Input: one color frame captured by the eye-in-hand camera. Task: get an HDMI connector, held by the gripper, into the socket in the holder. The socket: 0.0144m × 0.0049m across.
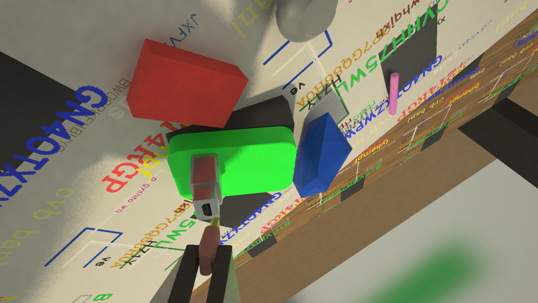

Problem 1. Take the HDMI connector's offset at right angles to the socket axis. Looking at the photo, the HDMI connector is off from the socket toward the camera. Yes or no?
Yes

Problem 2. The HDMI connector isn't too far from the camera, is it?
No, it isn't.

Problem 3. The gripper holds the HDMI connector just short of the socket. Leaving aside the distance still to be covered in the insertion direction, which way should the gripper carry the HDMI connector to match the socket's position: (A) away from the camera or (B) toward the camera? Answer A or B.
A

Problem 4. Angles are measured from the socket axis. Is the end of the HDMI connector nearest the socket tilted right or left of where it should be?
right

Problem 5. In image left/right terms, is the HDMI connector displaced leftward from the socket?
No

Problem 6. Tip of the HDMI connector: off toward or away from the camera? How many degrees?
Away, 31°

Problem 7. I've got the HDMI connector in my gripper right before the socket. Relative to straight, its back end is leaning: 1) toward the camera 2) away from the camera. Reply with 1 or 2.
1
